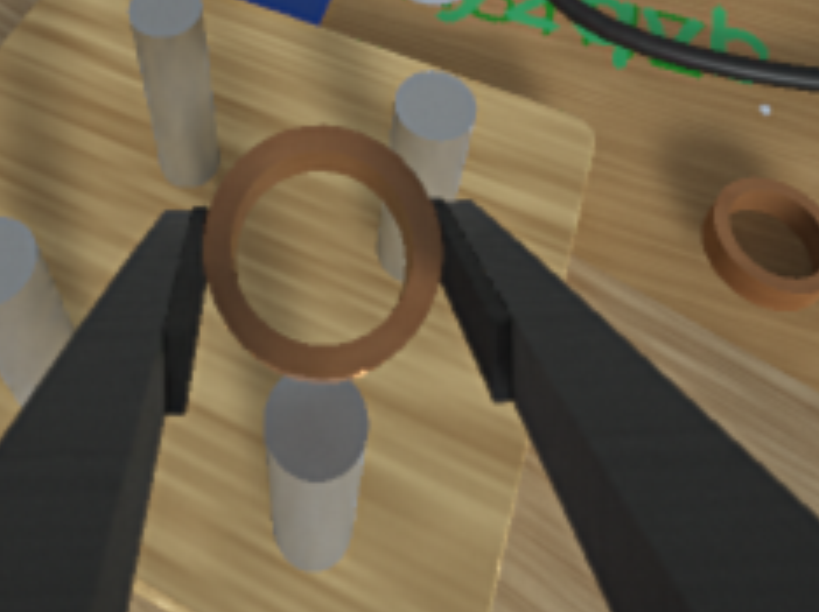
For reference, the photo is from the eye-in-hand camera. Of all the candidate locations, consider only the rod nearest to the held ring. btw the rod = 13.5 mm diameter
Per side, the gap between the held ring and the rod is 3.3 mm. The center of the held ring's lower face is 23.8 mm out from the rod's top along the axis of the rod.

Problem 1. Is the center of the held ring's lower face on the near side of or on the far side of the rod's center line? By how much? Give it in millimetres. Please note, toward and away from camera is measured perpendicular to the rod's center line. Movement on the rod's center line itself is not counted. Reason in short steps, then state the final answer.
Lower end at [320, 257], rod at [316, 421]
Gap along the axis ≈ 23.8 mm
Pushed straight on, it lands at [318, 334]
Its miss has a component of 86.3 px to the far side
Scale that way ≈ 8.15 px/mm
Offset = 86.3 / 8.15 = 10.6 mm
=> 10.6 mm to the far side
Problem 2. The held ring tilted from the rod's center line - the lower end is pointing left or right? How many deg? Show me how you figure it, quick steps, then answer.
Lower end at [320, 257]
10 mm back along its center line: [322, 242]
If it were straight, that would be at [321, 217]
The difference has a component of 1.5 px right
At about 9.1 px/mm, that's 1.5 / 9.1 = 0.2 mm
Its top leans asin(0.2 / 10) = 1° that way, so its lower end points left
=> 1° left
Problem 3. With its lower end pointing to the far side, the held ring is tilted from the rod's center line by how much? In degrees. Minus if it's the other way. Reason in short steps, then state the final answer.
If it were straight, the held ring would be seen about 24° from end-on
It's seen about 9° from end-on
Its top leans 24 - 9 = 15° to the near side, so its lower end points to the far side
=> +15
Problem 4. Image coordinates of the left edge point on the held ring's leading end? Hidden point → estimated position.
[210, 251]
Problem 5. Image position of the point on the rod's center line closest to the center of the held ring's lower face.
[318, 352]
